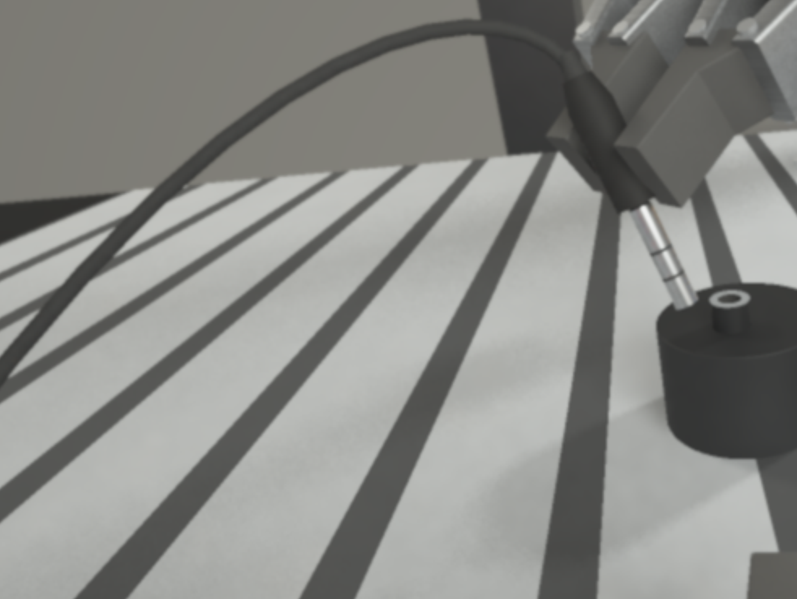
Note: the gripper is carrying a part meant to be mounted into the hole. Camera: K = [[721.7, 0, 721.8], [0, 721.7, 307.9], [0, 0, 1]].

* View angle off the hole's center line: 65.9°
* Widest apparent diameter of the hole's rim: 25 px
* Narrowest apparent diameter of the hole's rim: 10 px
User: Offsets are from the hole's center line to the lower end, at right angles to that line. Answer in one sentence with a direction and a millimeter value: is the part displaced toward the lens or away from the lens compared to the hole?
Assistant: It is displaced 12.7 mm toward the lens.
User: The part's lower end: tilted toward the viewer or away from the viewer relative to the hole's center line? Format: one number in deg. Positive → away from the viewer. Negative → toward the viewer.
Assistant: -8.7
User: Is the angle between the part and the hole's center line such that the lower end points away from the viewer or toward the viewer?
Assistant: Toward
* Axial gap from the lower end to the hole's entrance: 4.4 mm
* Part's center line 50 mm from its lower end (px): [602, 129]
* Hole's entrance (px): [729, 298]
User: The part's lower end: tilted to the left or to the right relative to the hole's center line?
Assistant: Right
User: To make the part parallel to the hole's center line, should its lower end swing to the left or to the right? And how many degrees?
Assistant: Left, 20.1°
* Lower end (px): [688, 306]
